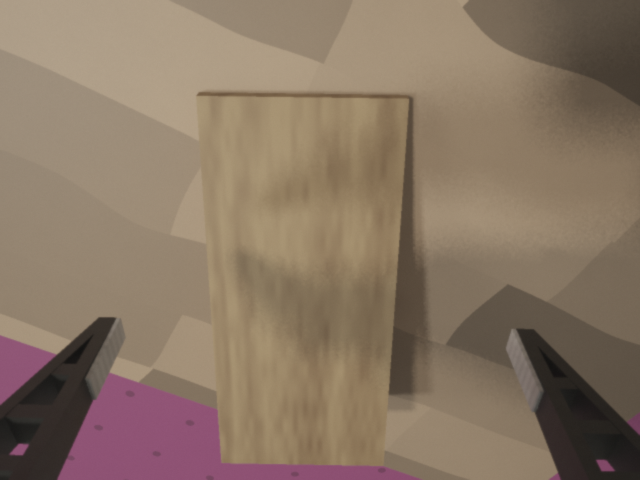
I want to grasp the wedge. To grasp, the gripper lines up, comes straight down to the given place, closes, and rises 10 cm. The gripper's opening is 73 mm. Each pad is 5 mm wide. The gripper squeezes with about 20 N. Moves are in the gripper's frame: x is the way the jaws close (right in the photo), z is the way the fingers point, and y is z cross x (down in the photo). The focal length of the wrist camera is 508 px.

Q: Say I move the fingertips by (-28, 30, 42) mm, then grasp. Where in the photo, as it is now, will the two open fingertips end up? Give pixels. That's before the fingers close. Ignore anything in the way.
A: (96, 302) and (347, 309)

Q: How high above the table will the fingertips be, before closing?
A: 6 mm

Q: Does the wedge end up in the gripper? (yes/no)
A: no
